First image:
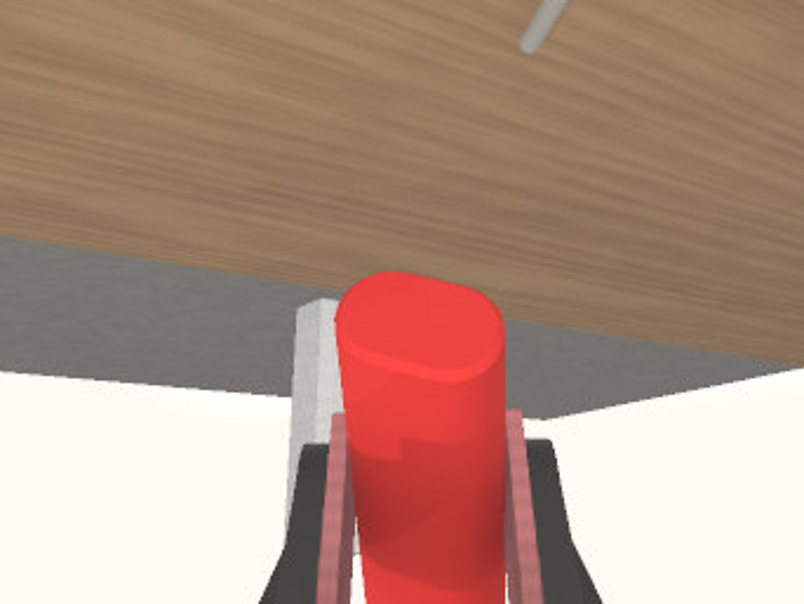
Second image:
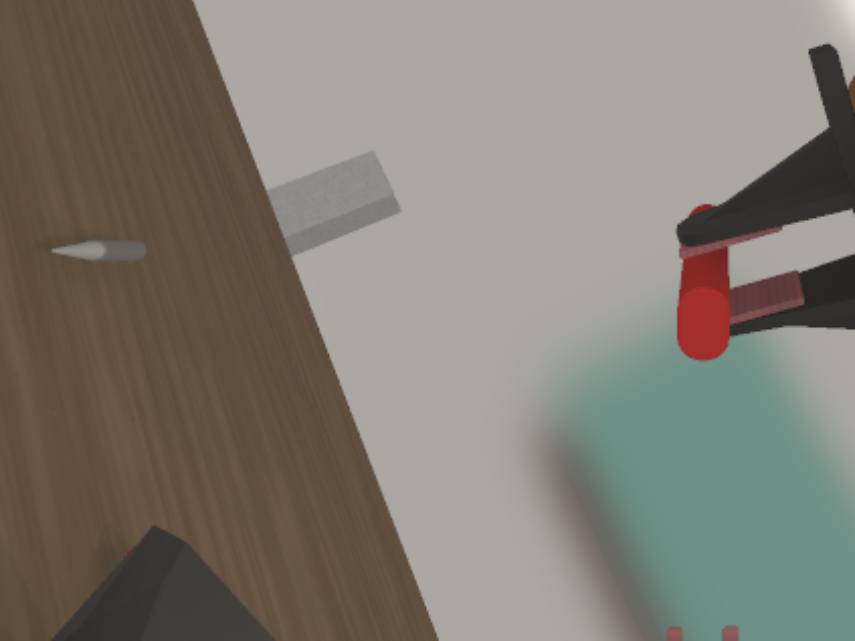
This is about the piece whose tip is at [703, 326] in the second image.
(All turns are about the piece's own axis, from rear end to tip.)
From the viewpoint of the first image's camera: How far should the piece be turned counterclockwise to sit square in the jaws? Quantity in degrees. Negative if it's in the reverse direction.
+19
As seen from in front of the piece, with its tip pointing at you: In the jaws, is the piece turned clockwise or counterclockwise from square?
Clockwise
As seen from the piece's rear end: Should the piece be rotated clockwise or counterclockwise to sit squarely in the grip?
Clockwise
